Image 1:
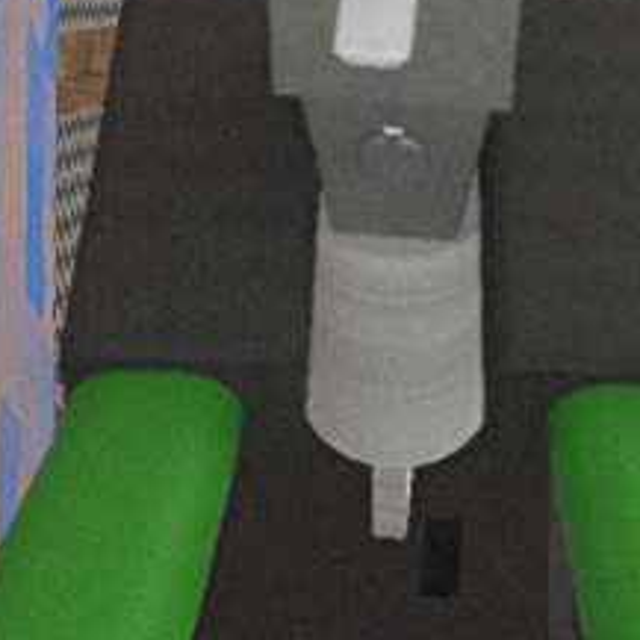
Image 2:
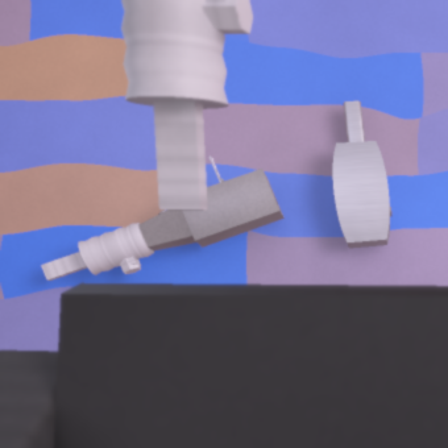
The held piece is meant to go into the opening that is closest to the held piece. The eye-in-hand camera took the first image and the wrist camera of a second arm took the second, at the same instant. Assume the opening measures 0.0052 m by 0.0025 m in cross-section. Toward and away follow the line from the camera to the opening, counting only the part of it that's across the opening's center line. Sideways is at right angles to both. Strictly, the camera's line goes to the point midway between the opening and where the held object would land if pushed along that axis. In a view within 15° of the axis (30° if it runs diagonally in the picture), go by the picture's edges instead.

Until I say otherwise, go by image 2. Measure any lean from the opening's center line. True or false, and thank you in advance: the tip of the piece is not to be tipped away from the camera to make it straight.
True

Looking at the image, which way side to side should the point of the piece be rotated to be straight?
Left

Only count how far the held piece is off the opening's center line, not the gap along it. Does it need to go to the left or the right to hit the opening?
right

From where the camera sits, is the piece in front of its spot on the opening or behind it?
behind

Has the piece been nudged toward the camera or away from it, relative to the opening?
Away from it
